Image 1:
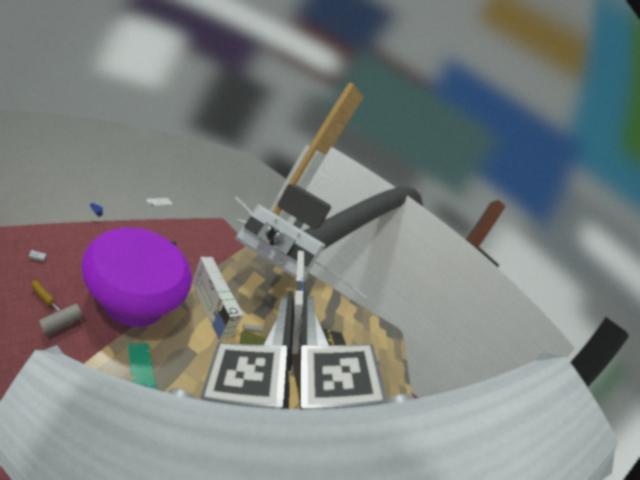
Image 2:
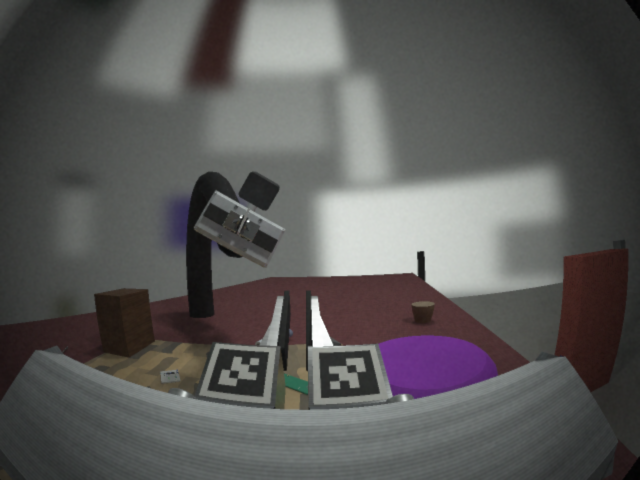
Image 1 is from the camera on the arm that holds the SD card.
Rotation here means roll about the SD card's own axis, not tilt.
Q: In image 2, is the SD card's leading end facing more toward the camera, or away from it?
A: toward

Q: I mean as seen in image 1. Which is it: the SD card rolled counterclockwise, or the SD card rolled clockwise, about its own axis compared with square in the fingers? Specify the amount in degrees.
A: clockwise, 5°

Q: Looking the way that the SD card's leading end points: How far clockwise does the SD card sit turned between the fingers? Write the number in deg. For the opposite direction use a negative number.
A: 5

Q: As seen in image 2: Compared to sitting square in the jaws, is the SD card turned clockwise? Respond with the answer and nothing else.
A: no
